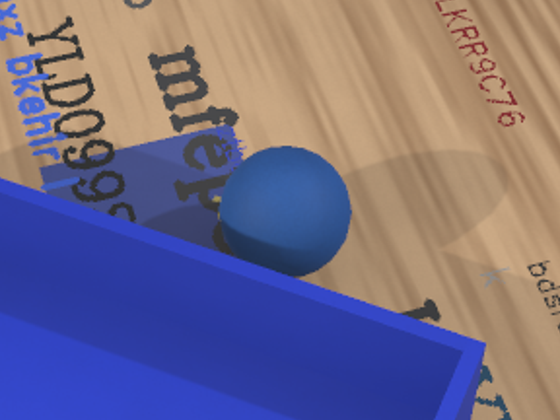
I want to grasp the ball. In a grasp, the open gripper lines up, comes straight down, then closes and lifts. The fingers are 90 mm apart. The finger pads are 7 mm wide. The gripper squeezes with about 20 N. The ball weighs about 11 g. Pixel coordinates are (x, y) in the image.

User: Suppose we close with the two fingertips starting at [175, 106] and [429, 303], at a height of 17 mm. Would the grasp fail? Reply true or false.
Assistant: false
